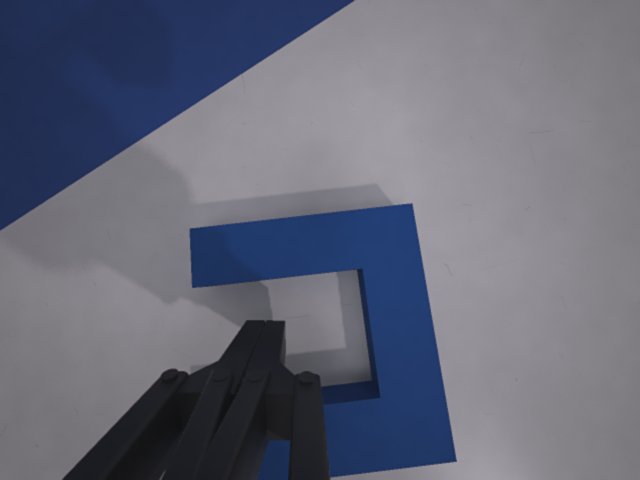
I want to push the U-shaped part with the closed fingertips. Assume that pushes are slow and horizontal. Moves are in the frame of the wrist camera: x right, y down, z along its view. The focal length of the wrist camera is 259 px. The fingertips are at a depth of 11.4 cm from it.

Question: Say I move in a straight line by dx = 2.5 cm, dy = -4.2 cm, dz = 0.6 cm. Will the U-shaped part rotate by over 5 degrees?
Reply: Yes.
